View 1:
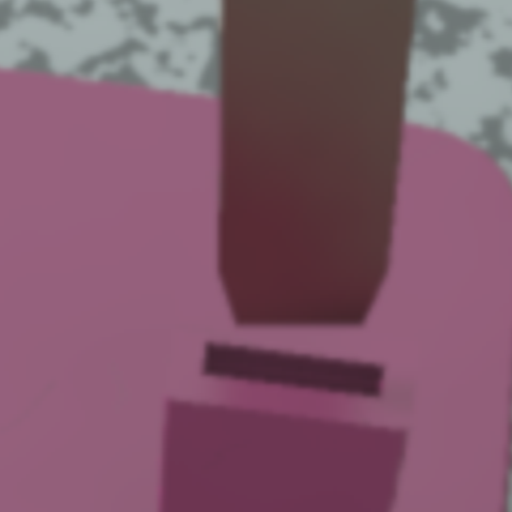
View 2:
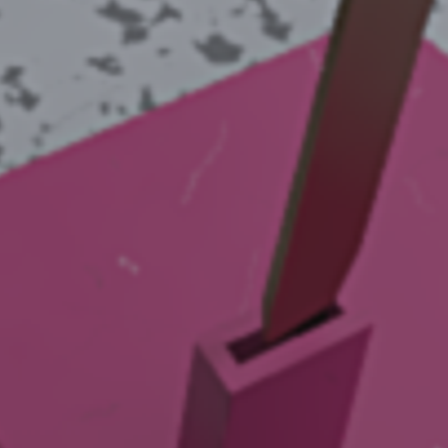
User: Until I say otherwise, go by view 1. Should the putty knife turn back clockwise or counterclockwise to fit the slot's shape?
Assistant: clockwise
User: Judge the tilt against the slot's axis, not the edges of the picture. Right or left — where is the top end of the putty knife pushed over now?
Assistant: It is pushed over to the left.
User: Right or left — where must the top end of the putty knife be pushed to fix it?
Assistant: It must be pushed to the right.
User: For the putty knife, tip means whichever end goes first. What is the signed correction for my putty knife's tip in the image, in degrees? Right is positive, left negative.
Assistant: -3°
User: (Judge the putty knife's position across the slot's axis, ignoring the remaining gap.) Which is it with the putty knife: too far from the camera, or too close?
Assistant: Too far from the camera, 1.7 mm.
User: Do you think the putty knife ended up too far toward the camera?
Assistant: No
